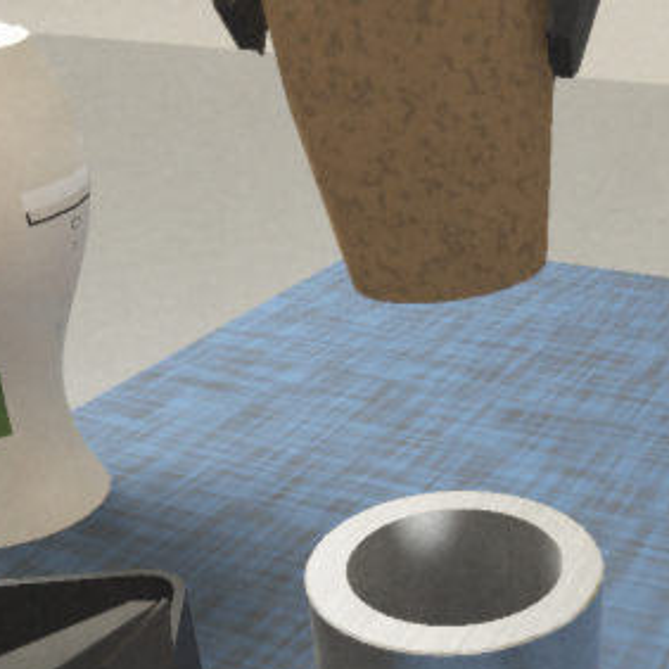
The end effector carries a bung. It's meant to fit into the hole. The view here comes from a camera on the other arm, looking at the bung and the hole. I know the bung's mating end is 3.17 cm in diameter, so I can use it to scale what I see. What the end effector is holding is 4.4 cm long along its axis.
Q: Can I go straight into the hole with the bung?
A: No. Swing the bung's top 6° right, pivoting on its lower end. Move the bung 1 mm left and 1 mm toward the camera. Then push it straight in.

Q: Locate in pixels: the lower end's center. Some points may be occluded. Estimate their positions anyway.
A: (449, 269)

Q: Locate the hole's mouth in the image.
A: (455, 562)

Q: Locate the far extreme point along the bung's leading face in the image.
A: (448, 241)

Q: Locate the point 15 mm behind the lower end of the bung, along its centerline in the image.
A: (431, 149)

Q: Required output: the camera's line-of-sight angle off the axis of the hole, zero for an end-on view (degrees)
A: 57°

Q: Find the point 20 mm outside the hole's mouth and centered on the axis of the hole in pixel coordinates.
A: (449, 443)

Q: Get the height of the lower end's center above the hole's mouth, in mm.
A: 45 mm

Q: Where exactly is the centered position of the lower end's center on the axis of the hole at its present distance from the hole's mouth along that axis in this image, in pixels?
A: (440, 271)

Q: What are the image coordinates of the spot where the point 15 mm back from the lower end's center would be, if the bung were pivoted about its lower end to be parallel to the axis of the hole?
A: (444, 149)

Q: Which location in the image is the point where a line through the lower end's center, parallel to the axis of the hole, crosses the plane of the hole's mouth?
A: (463, 560)
